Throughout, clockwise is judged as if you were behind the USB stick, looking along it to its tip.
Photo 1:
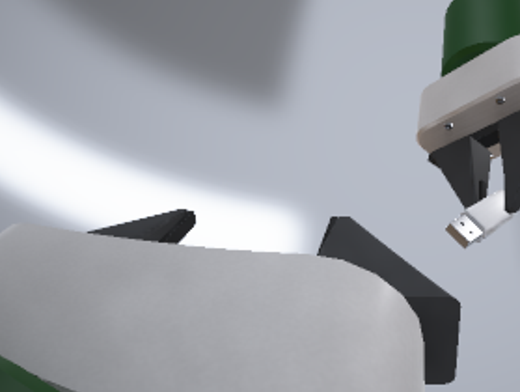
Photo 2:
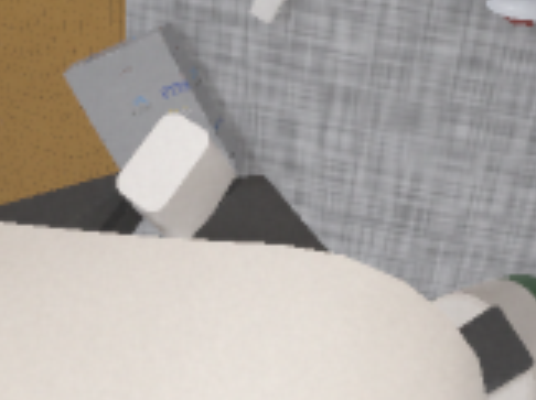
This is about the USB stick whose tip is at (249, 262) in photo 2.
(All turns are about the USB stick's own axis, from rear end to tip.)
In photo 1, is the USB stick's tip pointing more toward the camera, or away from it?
toward

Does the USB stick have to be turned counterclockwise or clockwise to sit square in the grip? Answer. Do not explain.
counterclockwise
